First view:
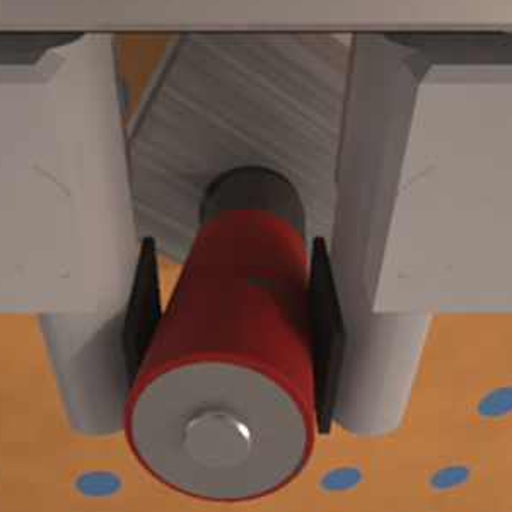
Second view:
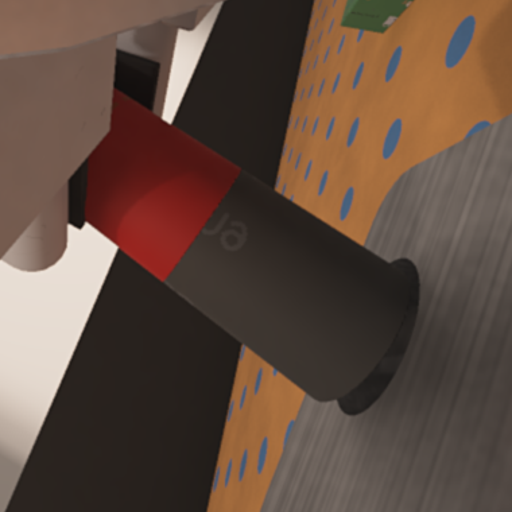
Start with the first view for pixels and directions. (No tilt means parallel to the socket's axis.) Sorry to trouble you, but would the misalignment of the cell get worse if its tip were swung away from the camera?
Yes
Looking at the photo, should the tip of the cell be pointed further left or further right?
It should be pointed further left.
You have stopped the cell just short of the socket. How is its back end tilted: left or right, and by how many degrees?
Left, 5°
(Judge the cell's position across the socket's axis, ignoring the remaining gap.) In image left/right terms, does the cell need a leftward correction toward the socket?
Yes
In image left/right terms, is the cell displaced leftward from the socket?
No
